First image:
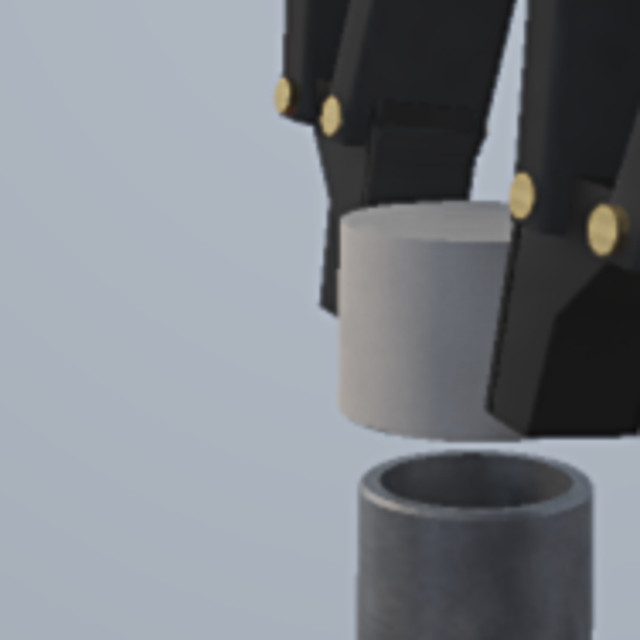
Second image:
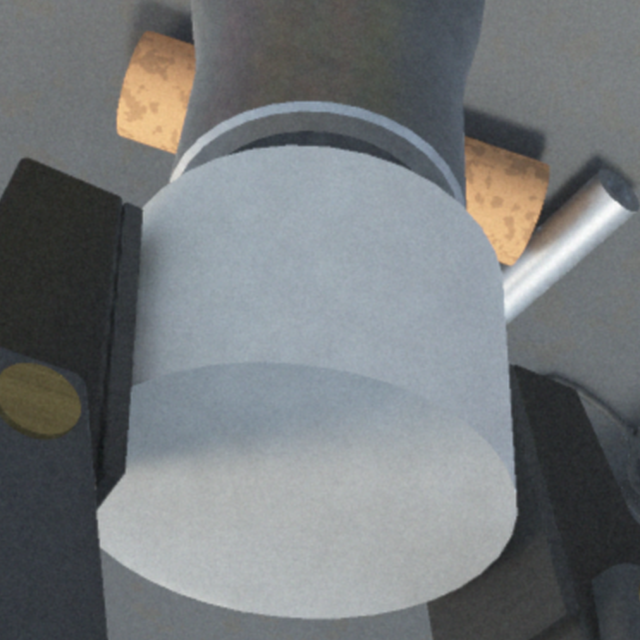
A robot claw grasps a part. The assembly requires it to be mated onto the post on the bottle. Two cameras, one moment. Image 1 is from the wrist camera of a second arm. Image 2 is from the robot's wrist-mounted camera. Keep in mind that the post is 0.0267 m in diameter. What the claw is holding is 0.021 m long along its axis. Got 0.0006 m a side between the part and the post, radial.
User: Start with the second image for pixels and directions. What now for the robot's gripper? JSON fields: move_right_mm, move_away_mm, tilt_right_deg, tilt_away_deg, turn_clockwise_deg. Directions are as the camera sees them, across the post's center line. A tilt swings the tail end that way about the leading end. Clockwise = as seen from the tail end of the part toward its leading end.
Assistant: {"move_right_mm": -0.1, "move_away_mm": 0.0, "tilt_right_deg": 0, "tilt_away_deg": 0, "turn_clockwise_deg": 0}
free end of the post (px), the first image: (476, 479)
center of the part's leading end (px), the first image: (478, 406)
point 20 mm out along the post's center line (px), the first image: (478, 300)
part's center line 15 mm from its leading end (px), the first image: (479, 272)
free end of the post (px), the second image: (314, 234)
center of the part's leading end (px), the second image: (309, 300)
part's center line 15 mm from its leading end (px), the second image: (294, 444)
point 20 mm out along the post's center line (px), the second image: (296, 410)
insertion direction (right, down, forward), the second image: [0.08, -0.77, 0.63]
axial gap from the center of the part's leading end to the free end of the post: 8.1 mm
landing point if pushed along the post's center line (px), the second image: (315, 234)
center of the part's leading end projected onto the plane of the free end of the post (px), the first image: (477, 480)
